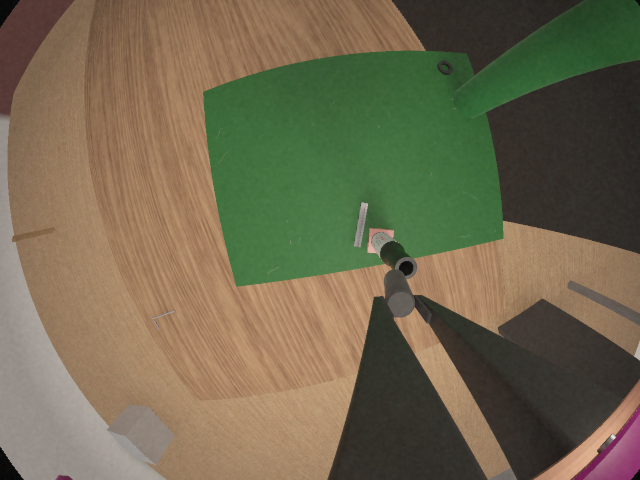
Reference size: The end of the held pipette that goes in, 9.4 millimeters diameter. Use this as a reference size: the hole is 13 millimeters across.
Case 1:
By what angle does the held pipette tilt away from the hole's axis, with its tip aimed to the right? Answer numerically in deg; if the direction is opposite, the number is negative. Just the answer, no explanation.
+10
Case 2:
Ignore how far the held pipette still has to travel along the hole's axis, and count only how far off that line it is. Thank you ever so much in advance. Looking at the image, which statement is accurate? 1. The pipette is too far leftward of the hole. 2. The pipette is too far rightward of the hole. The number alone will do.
1
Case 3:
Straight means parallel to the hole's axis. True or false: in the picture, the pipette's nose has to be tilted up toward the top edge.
True
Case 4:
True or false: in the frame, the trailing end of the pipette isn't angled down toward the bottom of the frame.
True
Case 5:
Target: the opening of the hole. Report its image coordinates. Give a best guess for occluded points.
(406, 268)
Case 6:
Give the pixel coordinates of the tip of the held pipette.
(392, 269)
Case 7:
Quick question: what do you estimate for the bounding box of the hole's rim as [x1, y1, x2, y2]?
[398, 260, 413, 275]
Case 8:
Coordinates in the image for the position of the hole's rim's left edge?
(398, 268)
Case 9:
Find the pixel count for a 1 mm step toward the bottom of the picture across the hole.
1.2
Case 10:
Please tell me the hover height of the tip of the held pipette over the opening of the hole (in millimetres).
3 mm
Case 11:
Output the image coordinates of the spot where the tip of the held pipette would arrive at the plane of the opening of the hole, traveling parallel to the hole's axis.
(391, 268)
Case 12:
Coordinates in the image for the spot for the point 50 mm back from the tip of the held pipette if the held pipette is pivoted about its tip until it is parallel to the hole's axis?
(410, 294)
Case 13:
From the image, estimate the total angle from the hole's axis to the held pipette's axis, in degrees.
12°
